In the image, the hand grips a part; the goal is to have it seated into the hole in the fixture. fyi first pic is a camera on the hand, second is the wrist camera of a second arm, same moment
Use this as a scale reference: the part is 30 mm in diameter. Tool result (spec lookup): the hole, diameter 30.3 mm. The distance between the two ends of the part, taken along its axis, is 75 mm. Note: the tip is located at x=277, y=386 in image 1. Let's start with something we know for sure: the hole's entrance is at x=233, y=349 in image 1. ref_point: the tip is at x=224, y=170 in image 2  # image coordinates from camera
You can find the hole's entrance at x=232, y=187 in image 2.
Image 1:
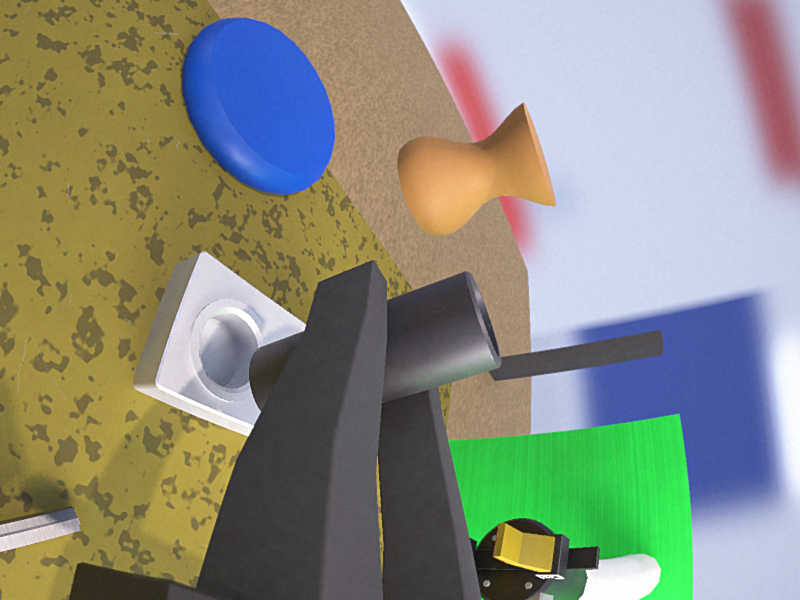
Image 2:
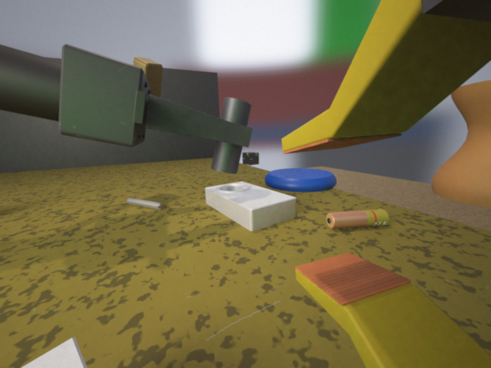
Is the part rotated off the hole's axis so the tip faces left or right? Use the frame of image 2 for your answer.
left
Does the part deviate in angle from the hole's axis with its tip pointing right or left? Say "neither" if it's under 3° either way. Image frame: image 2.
left
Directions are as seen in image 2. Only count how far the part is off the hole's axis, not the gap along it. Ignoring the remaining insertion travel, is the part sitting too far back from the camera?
No.
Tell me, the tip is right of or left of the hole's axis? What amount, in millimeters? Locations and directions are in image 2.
left, 9.2 mm
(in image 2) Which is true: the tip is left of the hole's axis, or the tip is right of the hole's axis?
left
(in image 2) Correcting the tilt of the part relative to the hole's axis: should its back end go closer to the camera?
yes
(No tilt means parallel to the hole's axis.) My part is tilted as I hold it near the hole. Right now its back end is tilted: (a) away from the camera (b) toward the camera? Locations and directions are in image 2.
a
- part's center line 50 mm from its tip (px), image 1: x=407, y=344
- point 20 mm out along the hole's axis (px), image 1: x=267, y=344
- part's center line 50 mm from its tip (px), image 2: x=233, y=125
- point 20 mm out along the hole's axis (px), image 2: x=231, y=171
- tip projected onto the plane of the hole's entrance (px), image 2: x=225, y=190
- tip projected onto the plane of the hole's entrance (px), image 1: x=237, y=389
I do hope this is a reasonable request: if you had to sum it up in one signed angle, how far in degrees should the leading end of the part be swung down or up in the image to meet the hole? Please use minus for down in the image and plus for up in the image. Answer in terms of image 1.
+9°
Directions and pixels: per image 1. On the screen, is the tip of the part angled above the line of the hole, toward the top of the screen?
No
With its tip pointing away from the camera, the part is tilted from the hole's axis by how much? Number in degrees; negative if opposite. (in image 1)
-11
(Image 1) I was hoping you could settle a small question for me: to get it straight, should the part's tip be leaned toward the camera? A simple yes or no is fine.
No
